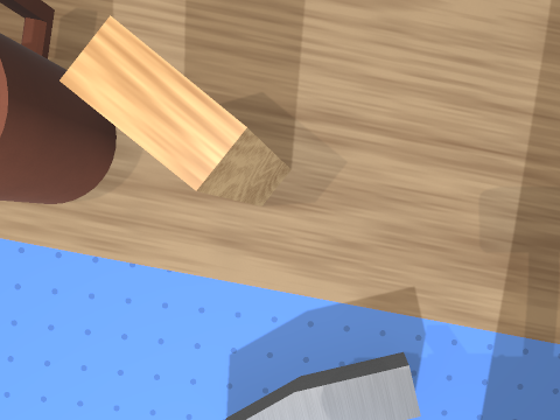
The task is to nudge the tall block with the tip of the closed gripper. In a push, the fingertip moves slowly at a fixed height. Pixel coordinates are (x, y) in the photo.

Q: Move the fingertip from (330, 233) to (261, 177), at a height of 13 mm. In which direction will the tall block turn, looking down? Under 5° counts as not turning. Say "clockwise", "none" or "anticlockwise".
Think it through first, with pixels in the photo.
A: In the photo, it goes mostly left.
The center of mass is at (206, 137). Projected to the push's height, it's at (232, 153).
The push's line passes through the center of mass.
Pushing left, through the center of mass, slides it with almost no turn.
Answer: none
